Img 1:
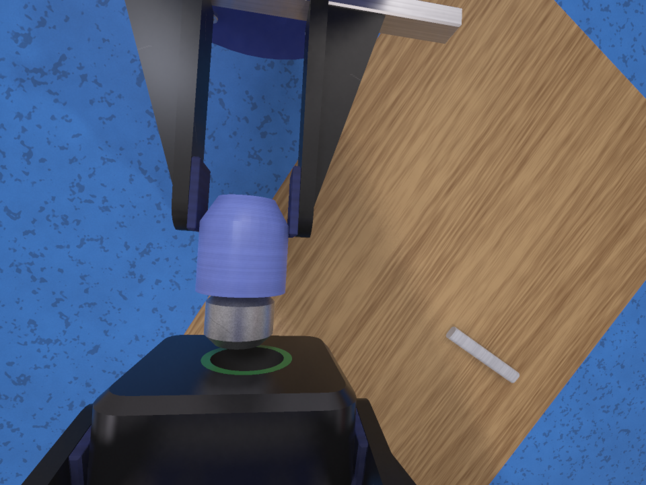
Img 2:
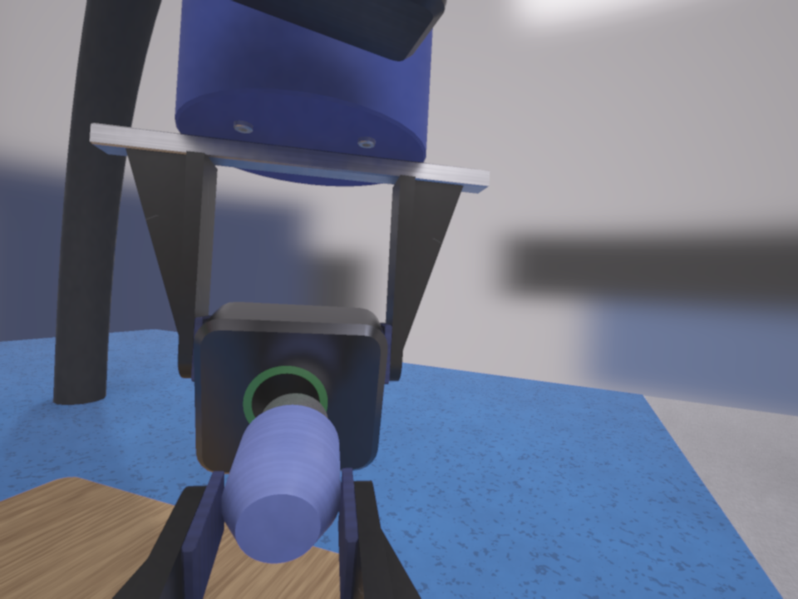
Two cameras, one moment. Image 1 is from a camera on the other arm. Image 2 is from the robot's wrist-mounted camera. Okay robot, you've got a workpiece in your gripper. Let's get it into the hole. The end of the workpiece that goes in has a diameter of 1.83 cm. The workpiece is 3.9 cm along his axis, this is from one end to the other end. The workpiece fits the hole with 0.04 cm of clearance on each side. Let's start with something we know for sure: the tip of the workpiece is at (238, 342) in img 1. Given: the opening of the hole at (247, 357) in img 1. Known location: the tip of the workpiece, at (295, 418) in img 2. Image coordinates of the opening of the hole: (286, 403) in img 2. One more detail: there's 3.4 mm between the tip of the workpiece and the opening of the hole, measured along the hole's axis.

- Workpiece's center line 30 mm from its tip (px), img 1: (245, 232)
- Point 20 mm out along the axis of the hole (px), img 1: (252, 282)
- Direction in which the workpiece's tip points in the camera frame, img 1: [-0.05, 1.00, -0.03]
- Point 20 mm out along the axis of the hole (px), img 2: (277, 445)
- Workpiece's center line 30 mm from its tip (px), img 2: (283, 494)
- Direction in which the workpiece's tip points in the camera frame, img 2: [-0.17, -0.23, 0.96]
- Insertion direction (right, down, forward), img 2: [-0.17, -0.24, 0.96]
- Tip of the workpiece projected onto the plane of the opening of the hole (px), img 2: (296, 412)
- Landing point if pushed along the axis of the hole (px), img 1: (237, 354)

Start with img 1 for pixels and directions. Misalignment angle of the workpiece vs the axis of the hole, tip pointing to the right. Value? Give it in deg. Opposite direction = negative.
0.0

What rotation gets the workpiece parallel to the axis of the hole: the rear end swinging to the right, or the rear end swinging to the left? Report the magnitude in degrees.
0.0 deg

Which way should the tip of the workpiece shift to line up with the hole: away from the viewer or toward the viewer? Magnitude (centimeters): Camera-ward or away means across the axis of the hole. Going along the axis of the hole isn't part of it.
Toward, 0.29 cm

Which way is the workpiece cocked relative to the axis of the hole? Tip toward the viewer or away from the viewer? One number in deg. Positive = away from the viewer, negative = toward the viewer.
+0.4

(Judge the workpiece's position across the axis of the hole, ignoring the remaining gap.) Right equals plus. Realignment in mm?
2.7 mm

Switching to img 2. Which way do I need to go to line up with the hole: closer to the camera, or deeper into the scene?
Closer to the camera.
